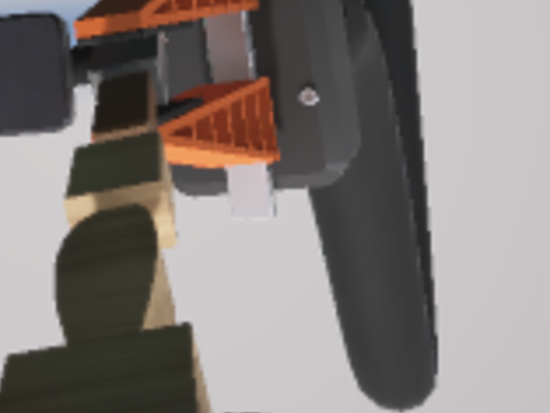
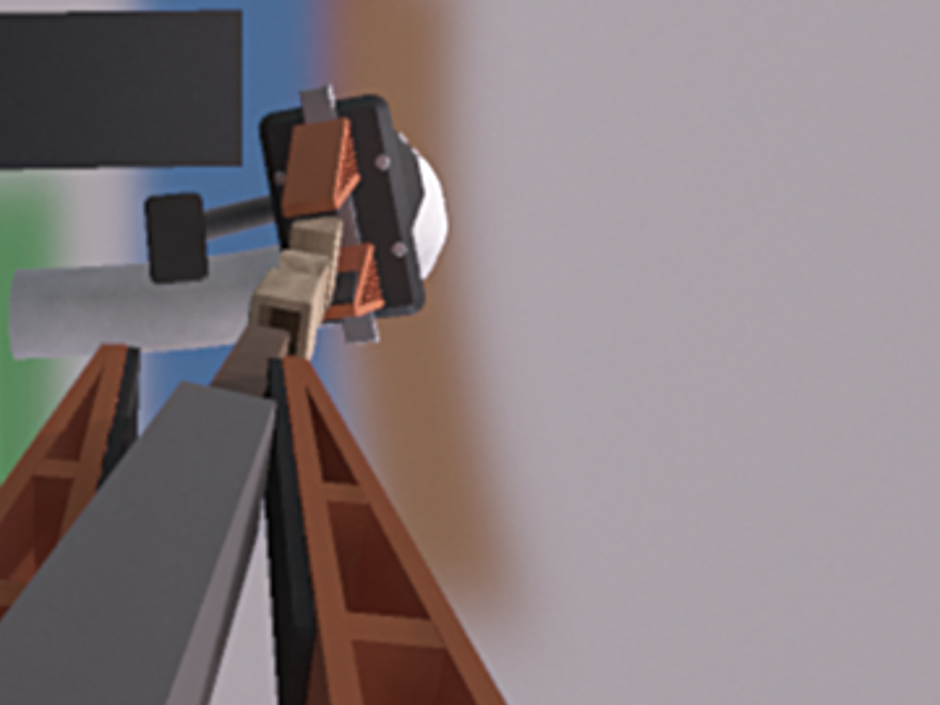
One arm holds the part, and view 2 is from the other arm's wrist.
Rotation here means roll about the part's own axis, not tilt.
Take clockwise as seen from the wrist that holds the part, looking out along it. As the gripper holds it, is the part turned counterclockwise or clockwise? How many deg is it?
18 deg counterclockwise
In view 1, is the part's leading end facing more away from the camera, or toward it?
Away
